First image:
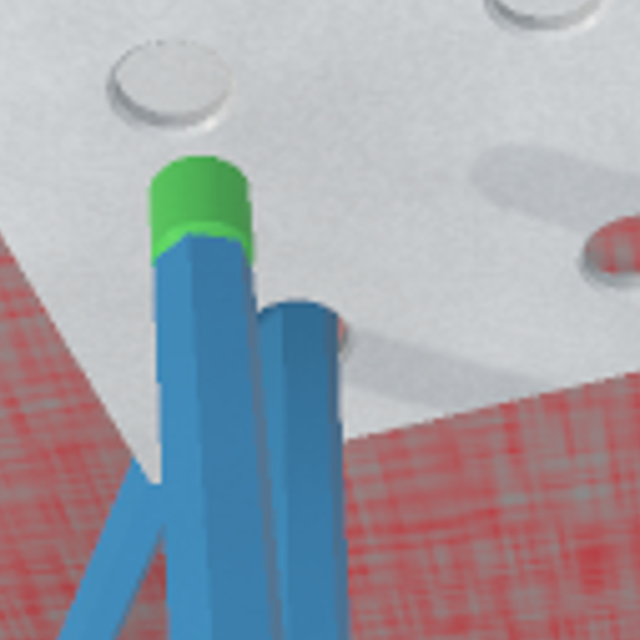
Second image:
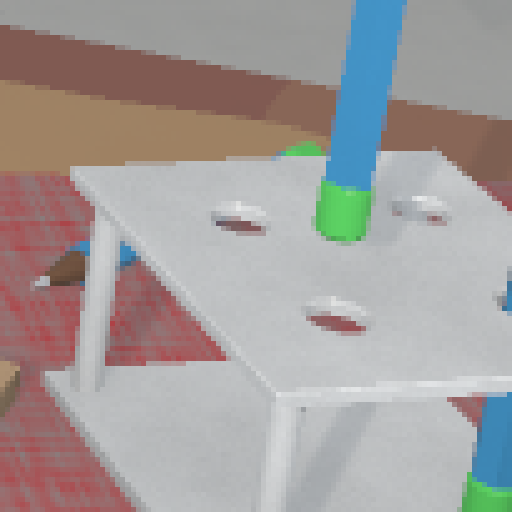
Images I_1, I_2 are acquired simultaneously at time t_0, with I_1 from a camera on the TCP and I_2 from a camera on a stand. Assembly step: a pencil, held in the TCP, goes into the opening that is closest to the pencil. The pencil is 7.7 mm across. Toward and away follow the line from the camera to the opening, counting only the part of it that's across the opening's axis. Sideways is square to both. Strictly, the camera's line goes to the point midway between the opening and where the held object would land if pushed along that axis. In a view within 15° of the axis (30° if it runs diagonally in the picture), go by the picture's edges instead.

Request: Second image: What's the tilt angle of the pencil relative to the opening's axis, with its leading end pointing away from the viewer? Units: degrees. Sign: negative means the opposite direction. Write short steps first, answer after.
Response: Leading end at (339, 234)
30 mm back along its center line: (372, 49)
If it were straight, that would be at (371, 52)
The difference has a component of 4.2 px away from the viewer
At about 2.54 px/mm, that's 4.2 / 2.54 = 1.7 mm
Its back end leans asin(1.7 / 30) = 3° that way, so its leading end points toward the viewer
So: -3
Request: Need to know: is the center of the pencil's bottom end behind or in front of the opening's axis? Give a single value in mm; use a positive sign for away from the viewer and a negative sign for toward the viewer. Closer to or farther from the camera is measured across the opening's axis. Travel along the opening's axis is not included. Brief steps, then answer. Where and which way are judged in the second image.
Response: The second image: leading end at (339, 234), opening at (338, 316)
The first image: leading end at (198, 183), opening at (171, 90)
Let g be the gap along the axis, d the offset away from the second image's camera, and s the offset to the right in the second image
s ≈ -1.8 mm
In the second image it looks 12.0 mm out along the axis: 0.89 g + 0.46 d = 12.0
In the first image it looks 2.3 mm across the axis (right is positive): 0.98 d - 0.18 s = 2.3
Solving: g = 12.4 mm, d = 2.0 mm
So: 2.0
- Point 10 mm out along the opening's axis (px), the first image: (168, 174)
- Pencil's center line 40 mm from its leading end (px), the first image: (225, 611)
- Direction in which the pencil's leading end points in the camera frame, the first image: [-0.10, -0.74, 0.66]
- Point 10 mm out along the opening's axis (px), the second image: (348, 257)
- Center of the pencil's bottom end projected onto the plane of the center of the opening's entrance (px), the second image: (326, 307)
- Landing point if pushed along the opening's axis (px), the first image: (200, 77)
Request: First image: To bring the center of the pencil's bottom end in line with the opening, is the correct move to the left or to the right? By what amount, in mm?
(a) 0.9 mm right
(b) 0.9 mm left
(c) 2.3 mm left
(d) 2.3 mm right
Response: c
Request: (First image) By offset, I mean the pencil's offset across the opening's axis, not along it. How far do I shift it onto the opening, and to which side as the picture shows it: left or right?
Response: 2.3 mm to the left
